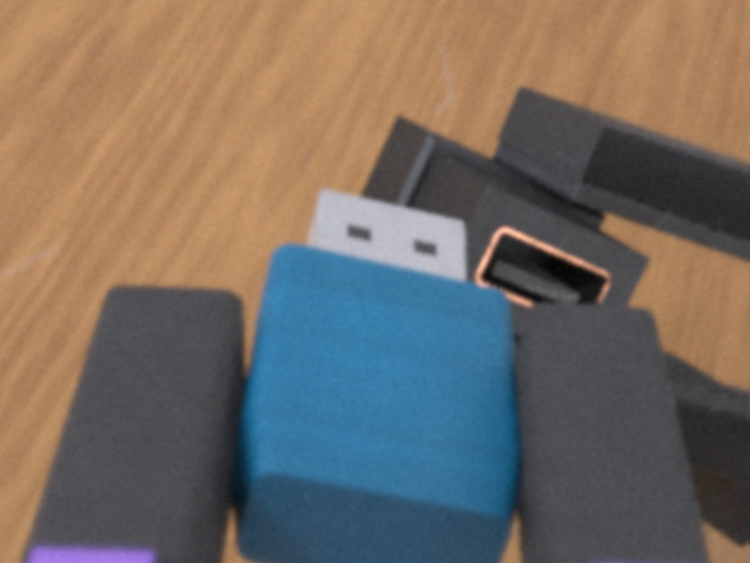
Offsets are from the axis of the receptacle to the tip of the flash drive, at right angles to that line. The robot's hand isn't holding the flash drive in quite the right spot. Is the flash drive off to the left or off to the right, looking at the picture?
It's off to the left.
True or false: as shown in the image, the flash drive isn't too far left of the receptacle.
False
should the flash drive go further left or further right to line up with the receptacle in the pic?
further right
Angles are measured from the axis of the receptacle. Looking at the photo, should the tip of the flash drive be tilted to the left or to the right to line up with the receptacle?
To the left.
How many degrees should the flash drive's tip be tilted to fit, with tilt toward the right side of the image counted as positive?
-19°
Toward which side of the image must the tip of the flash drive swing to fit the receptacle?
Left
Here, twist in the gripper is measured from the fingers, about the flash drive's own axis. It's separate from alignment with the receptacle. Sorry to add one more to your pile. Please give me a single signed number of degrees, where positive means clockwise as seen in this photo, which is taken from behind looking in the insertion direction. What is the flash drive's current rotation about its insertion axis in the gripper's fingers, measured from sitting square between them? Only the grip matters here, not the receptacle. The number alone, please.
12
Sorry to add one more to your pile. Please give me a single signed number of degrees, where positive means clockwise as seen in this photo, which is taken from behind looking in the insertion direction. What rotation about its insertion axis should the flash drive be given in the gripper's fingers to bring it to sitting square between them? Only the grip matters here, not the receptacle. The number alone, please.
-12
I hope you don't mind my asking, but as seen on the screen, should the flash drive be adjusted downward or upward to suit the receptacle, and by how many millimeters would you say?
Downward, 9.2 mm
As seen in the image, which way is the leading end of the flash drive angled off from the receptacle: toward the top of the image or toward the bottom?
top
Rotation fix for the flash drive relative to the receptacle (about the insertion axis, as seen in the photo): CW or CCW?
CW
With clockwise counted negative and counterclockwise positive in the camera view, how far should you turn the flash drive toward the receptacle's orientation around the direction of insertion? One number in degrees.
-15°
